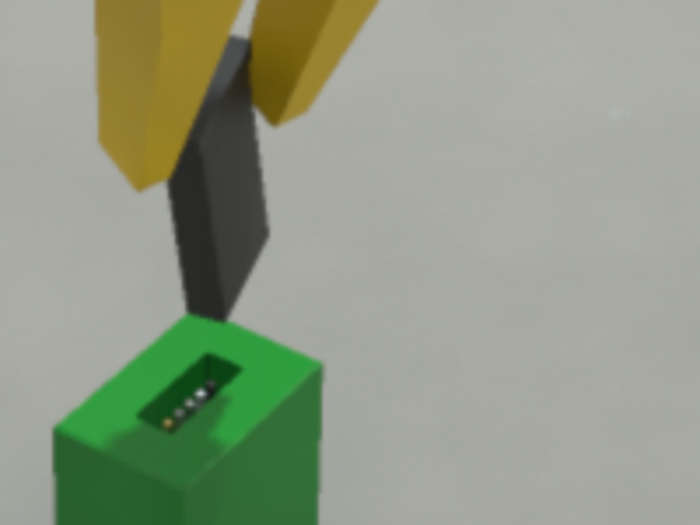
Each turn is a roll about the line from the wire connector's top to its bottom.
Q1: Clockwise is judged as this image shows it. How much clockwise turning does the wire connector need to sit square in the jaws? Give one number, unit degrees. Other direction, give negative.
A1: 31
